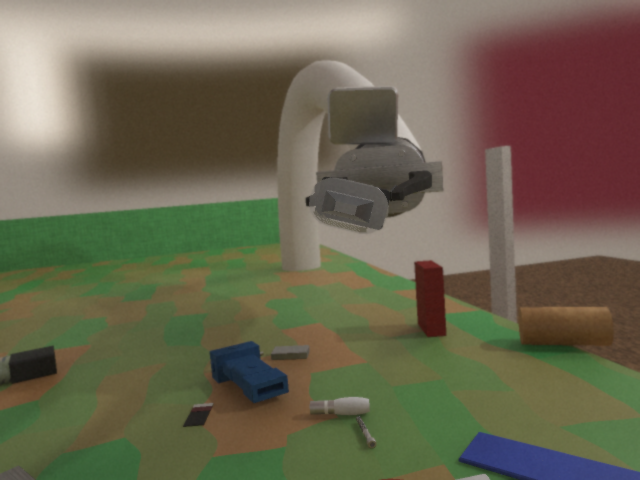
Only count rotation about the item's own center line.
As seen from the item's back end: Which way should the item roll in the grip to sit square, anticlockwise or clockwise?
Clockwise
